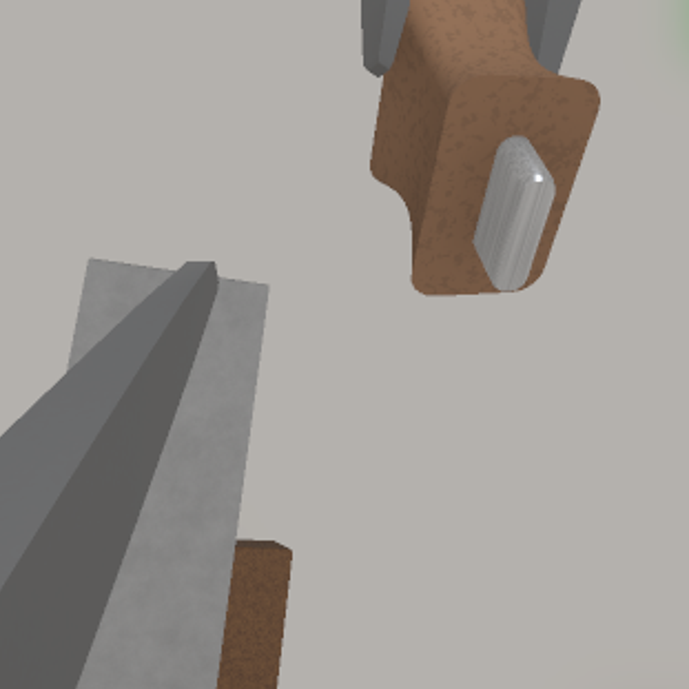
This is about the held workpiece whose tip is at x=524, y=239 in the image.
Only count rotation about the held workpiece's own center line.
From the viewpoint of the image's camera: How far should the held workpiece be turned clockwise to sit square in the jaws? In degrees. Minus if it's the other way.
+28.8
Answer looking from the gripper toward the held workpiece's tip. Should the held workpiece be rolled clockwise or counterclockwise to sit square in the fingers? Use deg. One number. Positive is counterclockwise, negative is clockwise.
+28.8
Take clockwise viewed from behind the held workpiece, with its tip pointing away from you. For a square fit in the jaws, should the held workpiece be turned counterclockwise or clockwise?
Counterclockwise
